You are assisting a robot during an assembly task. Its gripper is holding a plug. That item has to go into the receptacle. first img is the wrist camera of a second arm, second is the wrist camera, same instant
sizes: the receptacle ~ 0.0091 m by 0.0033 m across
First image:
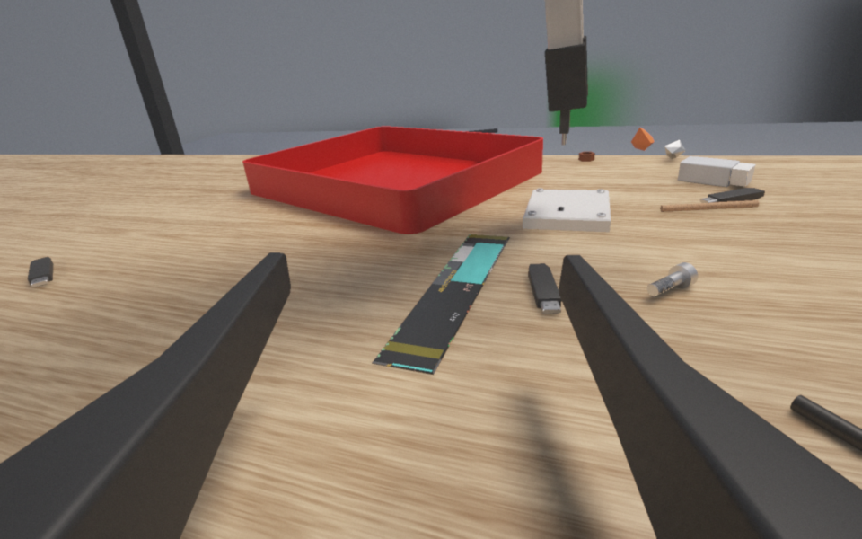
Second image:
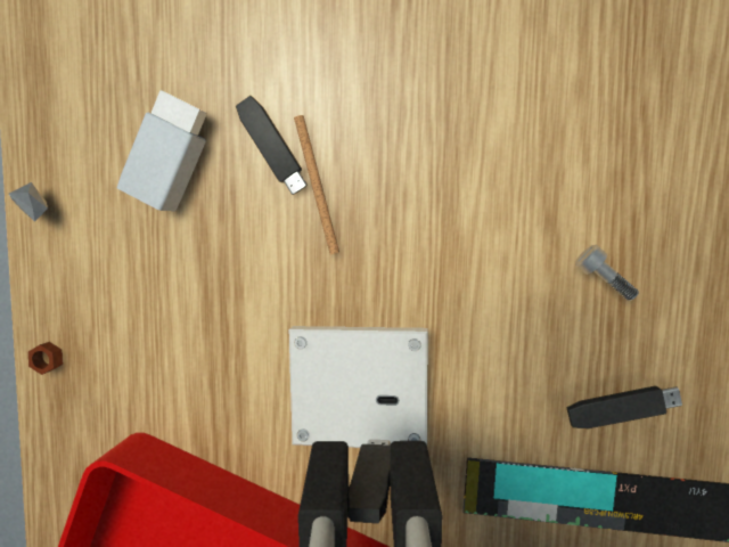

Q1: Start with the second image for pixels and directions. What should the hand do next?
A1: It's lined up and straight, so guide it straight in.
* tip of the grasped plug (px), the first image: (563,143)
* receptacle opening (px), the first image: (560,209)
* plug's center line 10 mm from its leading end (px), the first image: (564,127)
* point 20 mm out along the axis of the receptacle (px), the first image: (562,179)
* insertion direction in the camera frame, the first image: [0.08, 0.90, 0.44]
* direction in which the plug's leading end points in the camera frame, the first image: [0.08, 0.90, 0.44]
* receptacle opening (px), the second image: (387,400)
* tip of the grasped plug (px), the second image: (378,442)
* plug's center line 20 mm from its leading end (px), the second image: (373,470)
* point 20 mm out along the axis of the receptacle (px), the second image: (383,418)
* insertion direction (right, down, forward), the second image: [0.12, -0.12, 0.99]
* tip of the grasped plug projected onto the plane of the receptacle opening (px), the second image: (387,400)
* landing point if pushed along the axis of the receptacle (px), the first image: (560,209)
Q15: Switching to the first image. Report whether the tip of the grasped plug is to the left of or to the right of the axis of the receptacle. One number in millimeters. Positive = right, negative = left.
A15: 0.0
